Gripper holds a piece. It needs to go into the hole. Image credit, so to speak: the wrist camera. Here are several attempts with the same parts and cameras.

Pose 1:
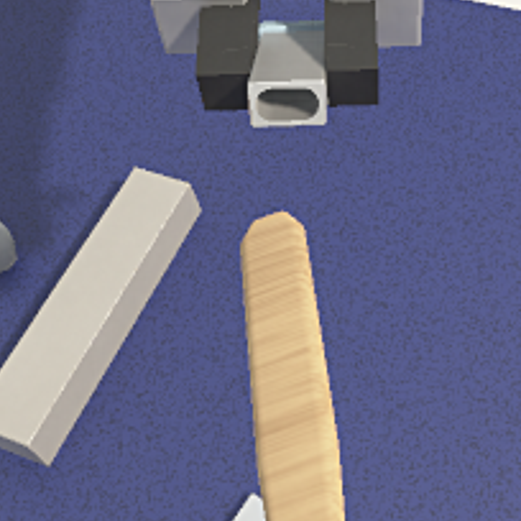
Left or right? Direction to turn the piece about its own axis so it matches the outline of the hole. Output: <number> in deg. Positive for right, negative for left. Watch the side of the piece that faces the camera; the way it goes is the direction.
17.0
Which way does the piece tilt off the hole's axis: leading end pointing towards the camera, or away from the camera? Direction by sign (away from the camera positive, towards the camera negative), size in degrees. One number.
-11.8
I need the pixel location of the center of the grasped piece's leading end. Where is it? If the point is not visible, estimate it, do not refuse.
(270,221)
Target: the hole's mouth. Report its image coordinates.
(287,104)
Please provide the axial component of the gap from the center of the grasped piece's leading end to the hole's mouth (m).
0.063 m

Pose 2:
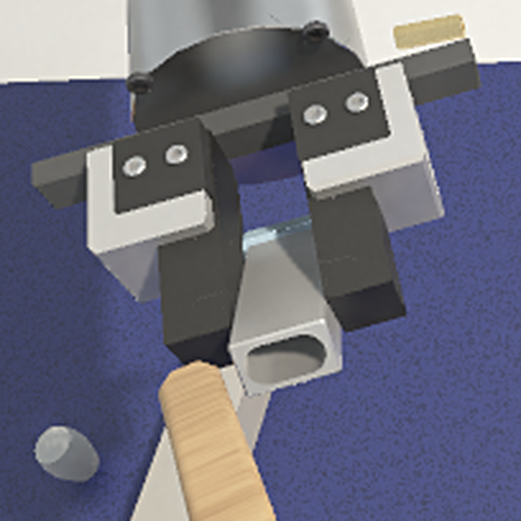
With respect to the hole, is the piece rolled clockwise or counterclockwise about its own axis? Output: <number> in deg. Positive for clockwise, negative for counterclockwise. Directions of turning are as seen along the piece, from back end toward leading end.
1.7
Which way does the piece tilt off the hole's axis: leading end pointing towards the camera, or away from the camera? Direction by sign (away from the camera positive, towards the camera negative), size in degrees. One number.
7.6
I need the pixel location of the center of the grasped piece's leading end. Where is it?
(186,372)
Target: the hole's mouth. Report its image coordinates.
(285,359)
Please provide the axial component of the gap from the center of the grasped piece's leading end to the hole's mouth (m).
0.001 m

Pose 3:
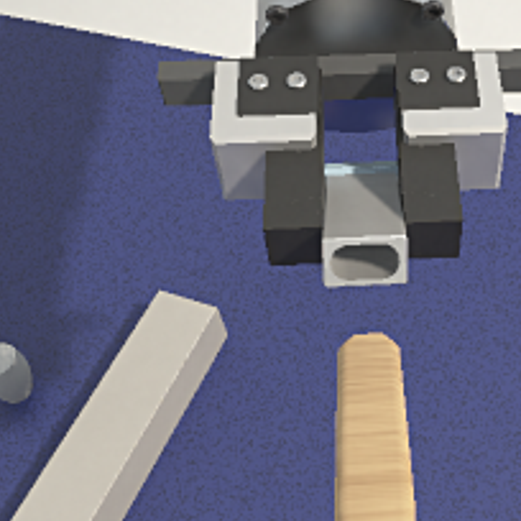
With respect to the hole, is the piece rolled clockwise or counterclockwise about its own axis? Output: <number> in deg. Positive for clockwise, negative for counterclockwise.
0.0
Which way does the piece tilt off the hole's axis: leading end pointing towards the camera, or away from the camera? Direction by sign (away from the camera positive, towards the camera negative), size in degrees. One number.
0.0
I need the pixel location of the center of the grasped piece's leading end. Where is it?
(368,340)
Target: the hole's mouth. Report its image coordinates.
(365,262)
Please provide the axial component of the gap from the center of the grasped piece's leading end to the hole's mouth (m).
0.030 m

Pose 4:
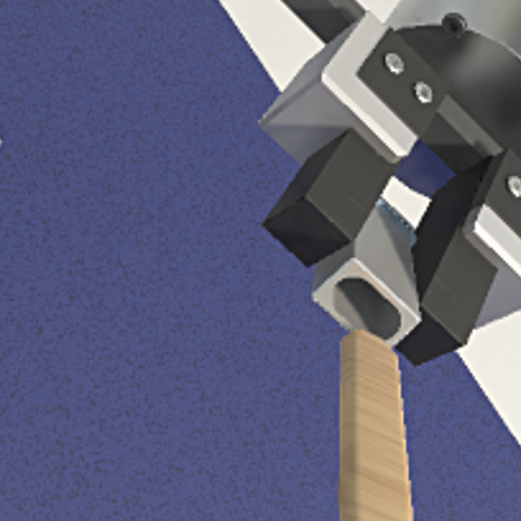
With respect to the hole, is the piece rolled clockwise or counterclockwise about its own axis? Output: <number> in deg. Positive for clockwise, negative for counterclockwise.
-15.9
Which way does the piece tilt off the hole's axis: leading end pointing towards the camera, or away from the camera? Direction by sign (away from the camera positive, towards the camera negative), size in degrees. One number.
-1.8
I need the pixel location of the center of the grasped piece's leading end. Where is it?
(368,340)
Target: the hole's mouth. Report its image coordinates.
(366,309)
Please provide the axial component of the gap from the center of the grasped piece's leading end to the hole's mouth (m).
0.003 m

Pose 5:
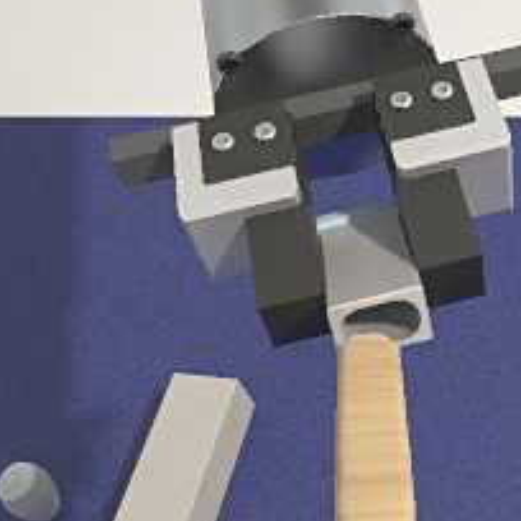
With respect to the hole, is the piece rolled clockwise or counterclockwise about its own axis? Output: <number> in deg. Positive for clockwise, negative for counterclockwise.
11.2
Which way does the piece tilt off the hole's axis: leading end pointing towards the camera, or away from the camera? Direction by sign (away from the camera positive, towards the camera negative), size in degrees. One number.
-1.5
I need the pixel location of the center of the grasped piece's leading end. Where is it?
(368,340)
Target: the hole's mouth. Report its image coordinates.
(380,324)
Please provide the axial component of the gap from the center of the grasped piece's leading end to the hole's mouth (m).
0.002 m

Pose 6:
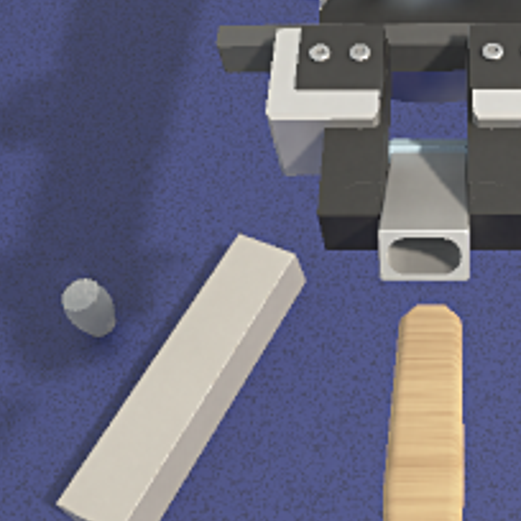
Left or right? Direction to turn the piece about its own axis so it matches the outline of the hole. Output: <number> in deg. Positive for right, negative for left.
0.0
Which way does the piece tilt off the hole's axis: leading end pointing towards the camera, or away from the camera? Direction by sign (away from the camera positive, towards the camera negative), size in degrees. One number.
0.0
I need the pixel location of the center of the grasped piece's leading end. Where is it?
(430,311)
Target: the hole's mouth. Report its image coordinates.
(423,256)
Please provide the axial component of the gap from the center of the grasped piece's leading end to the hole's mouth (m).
0.017 m
